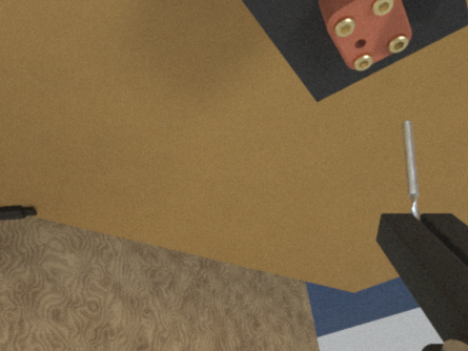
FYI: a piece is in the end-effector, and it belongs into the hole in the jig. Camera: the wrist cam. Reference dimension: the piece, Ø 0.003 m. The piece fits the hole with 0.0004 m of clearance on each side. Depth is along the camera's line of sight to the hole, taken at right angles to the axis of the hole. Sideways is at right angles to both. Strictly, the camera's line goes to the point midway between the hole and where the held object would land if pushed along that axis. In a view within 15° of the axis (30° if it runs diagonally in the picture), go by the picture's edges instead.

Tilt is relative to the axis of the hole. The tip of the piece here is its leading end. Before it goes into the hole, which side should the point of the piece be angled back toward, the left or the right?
It should be angled back toward the left.

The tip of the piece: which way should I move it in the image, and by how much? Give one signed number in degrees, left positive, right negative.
14°

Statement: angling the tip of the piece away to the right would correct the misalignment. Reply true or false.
false

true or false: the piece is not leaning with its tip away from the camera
true

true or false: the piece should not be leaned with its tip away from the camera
false

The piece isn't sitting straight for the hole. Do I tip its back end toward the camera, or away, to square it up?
Toward

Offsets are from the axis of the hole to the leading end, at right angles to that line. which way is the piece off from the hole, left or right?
right

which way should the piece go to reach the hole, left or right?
left

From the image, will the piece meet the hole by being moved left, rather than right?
Yes
